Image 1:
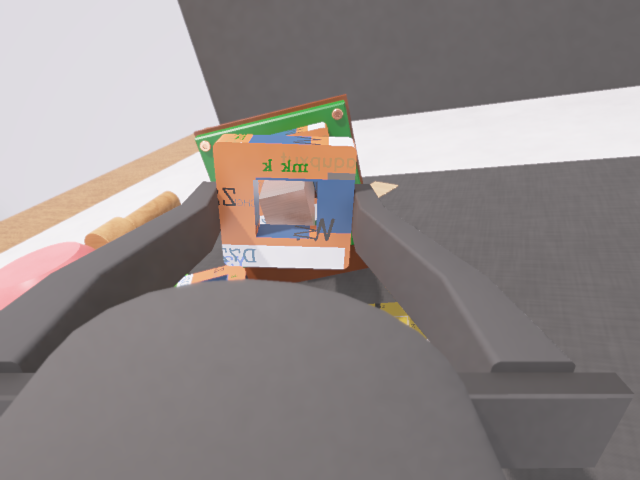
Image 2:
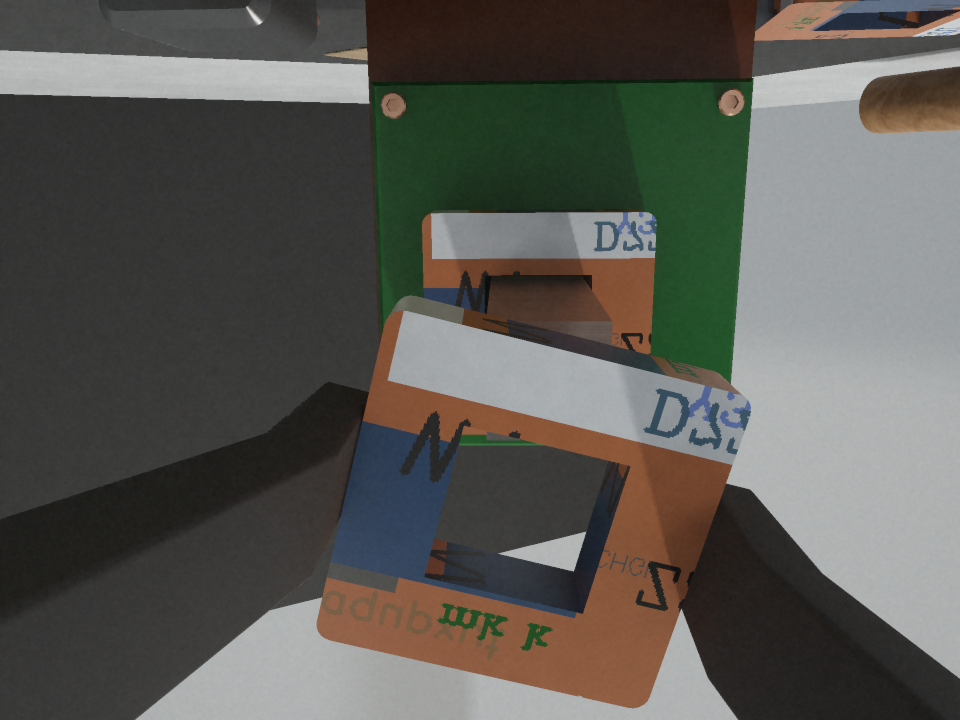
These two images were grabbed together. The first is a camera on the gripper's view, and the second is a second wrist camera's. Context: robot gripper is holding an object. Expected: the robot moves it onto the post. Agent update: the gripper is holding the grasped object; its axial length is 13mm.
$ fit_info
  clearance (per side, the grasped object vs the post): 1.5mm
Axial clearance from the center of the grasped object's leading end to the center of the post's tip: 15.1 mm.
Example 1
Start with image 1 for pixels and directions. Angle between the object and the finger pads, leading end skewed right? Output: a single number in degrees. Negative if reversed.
2
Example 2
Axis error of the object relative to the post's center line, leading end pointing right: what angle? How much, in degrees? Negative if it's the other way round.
1
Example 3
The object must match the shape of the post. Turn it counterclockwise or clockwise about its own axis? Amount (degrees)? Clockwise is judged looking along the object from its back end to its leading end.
15° counterclockwise
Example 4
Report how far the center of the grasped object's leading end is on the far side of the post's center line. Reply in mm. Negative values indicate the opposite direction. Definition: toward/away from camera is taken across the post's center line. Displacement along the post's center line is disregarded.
-15
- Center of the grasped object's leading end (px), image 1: (288, 198)
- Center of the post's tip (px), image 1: (287, 215)
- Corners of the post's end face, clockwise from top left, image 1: (258, 199), (304, 189), (315, 230), (271, 240)
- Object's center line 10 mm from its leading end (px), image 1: (286, 207)
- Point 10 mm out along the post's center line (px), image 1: (286, 224)
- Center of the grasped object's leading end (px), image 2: (521, 487)
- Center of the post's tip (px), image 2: (548, 382)
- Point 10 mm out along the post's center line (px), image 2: (551, 398)
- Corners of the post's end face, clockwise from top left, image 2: (485, 321), (612, 321), (608, 440), (486, 440)
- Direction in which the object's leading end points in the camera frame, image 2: [0.01, -0.25, 0.97]
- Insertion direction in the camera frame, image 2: [0.03, -0.25, 0.97]
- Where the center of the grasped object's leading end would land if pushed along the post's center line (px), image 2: (519, 454)
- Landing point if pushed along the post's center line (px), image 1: (289, 186)
